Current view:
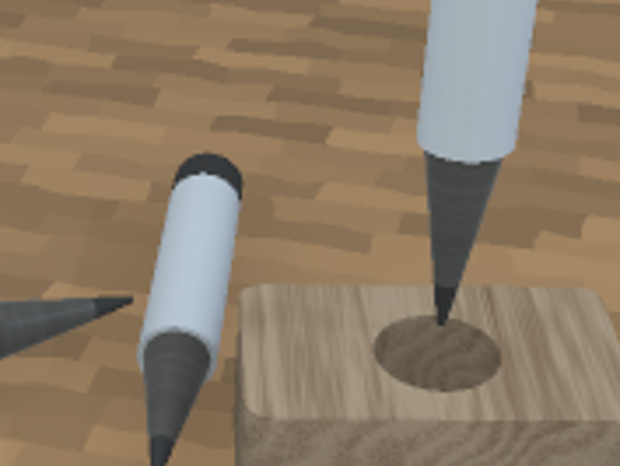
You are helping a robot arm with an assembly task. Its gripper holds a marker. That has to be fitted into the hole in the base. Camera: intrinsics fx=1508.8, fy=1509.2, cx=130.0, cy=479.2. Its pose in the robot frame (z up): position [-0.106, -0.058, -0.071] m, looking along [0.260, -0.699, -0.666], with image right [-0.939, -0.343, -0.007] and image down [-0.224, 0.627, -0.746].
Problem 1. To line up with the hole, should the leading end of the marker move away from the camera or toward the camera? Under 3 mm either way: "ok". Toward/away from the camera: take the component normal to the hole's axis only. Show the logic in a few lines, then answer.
Lower end at [441, 323], hole at [436, 352]
Gap along the axis ≈ 2.5 mm
Pushed straight in, it lands at [439, 333]
Its miss has a component of 19.0 px away from the camera
Scale that way ≈ 3.03 px/mm
Offset = 19.0 / 3.03 = 6.3 mm
=> Toward
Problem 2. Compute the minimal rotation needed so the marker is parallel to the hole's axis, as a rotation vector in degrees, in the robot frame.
[-3, -2, 0]
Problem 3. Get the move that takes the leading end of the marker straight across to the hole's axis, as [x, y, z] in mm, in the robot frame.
[-0.7, 6.2, 0.0]
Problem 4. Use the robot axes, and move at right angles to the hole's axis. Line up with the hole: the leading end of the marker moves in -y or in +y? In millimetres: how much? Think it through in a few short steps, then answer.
Move right ≈ 0.1 mm, along [-0.99, -0.11, 0.00]
Move away from the camera ≈ -6.3 mm, along [0.11, -0.99, 0.00]
y: 0.1 × -0.11 + -6.3 × -0.99 = 6.2 mm
=> 6.2 mm +y
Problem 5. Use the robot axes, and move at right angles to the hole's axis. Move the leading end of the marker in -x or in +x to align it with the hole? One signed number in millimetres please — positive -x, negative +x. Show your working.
Move right ≈ 0.1 mm, along [-0.99, -0.11, 0.00]
Move away from the camera ≈ -6.3 mm, along [0.11, -0.99, 0.00]
x: 0.1 × -0.99 + -6.3 × 0.11 = -0.8 mm
=> 0.8
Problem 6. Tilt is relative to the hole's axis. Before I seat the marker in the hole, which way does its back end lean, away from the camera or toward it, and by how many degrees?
Away from the camera, by 3 degrees.
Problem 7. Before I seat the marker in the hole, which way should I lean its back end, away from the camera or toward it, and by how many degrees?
Toward the camera, by 3 degrees.
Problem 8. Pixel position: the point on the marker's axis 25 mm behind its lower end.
[456, 208]
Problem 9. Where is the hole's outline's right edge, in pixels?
[500, 361]
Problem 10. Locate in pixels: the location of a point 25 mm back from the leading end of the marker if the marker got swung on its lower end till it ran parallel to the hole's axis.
[458, 212]
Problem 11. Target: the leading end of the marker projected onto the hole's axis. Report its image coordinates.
[438, 342]
